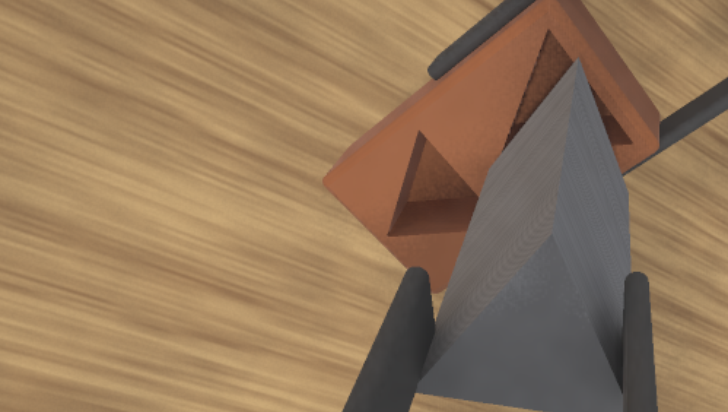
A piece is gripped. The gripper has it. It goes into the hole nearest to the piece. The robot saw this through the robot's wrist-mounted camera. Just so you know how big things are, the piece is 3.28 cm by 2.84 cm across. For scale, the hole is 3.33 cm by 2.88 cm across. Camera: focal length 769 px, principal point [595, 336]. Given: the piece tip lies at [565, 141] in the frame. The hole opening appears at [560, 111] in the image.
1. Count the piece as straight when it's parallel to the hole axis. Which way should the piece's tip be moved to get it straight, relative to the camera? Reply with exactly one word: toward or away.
toward
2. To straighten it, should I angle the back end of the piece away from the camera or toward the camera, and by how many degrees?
Away from the camera, 3 degrees
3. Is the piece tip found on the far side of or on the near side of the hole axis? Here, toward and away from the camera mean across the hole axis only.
Far side
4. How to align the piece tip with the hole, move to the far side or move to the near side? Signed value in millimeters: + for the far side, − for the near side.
-1.4
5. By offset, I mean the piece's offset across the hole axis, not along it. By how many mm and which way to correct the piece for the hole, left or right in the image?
2.9 mm left
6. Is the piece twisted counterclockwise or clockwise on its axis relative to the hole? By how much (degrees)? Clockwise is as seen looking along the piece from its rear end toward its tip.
Clockwise, 16°
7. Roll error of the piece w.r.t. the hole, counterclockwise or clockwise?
Clockwise
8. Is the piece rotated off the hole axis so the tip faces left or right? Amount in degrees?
Left, 2°
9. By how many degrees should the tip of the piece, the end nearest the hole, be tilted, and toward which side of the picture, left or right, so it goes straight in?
2° to the right
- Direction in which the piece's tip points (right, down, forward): [0.02, -0.56, 0.83]
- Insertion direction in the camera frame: [0.08, -0.60, 0.80]
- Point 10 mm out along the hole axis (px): [555, 127]
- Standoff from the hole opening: 12.6 mm
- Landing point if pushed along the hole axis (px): [571, 120]
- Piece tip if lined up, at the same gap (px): [554, 132]
